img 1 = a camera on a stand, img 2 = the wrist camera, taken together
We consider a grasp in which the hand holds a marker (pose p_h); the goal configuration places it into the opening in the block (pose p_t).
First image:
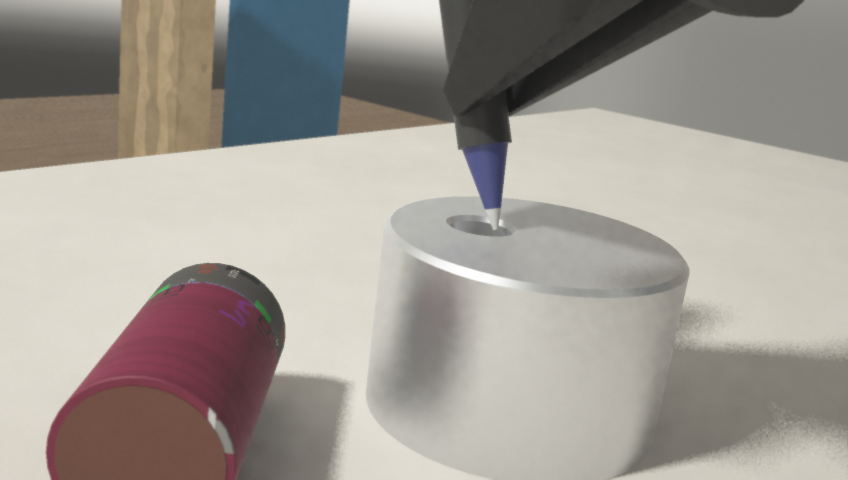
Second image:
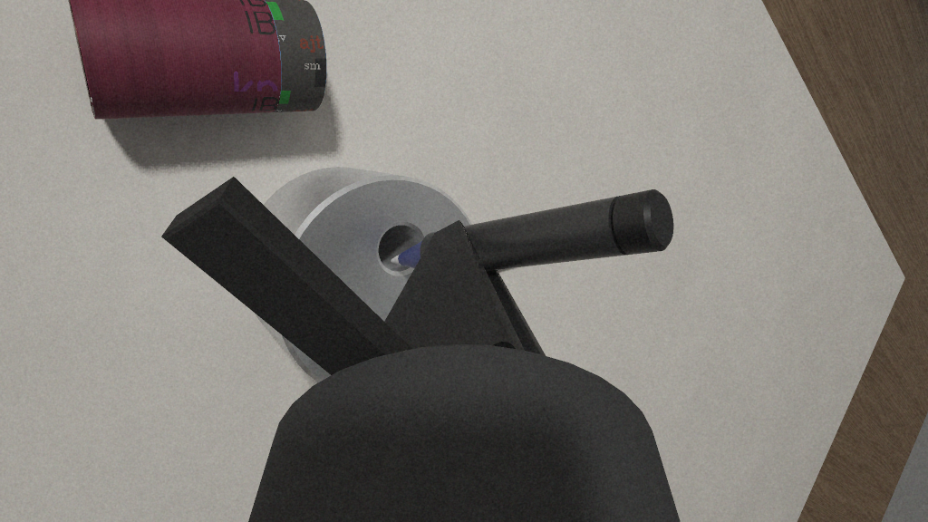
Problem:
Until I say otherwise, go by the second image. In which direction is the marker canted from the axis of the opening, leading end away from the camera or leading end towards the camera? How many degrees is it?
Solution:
7° towards
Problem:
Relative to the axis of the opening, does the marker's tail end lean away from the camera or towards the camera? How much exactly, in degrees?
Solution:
7° away
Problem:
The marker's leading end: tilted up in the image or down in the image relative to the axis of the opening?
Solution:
Down
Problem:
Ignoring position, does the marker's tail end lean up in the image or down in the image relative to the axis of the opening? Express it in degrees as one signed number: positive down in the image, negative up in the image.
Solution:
-20
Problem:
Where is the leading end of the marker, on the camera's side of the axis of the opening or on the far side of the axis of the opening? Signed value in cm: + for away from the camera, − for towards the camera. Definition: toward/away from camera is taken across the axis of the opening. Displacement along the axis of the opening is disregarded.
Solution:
-0.17
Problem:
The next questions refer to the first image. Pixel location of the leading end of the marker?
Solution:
[495, 229]
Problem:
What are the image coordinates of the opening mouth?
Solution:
[481, 225]
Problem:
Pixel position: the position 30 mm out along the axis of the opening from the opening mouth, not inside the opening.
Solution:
[499, 103]
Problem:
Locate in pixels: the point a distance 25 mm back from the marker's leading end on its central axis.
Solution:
[482, 125]
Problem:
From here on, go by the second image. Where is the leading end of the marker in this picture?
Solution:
[392, 260]
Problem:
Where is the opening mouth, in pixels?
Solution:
[401, 249]
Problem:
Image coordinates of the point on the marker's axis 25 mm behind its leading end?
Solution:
[448, 252]
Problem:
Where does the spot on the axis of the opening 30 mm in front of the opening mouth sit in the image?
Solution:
[452, 268]
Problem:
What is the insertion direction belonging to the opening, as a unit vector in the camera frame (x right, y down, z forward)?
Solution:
[-0.55, -0.20, 0.81]
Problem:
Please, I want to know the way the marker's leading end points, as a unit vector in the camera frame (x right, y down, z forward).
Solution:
[-0.73, 0.10, 0.68]
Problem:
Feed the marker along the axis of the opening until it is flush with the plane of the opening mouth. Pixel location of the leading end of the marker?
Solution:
[391, 260]
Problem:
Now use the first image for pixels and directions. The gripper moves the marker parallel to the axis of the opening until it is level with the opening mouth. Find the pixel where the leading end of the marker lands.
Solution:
[495, 231]
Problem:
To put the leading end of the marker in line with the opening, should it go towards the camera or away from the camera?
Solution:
Away
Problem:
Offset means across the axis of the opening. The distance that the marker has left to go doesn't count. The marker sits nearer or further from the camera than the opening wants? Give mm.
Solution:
Nearer, 3.4 mm.
